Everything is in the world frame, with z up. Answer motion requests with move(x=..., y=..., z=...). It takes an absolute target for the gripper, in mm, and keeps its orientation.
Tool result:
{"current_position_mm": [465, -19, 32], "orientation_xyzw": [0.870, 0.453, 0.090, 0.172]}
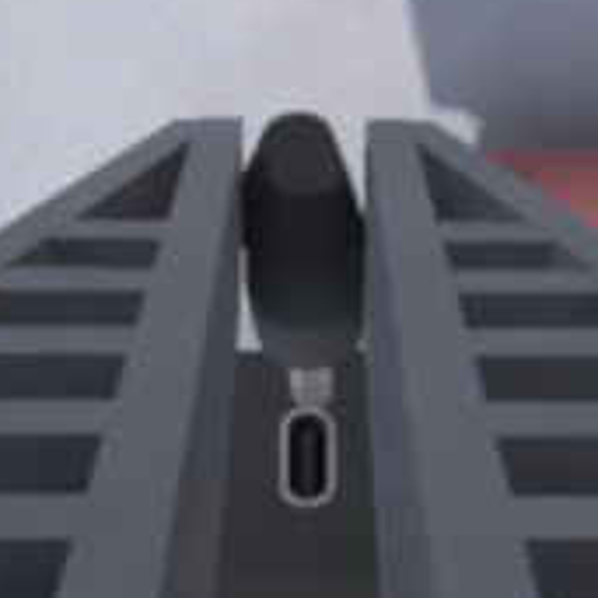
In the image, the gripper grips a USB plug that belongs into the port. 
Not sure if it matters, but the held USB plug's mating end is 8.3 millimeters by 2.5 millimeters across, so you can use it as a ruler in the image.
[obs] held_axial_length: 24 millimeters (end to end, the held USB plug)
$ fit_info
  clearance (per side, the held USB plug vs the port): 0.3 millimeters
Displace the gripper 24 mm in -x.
move(x=441, y=-19, z=32)
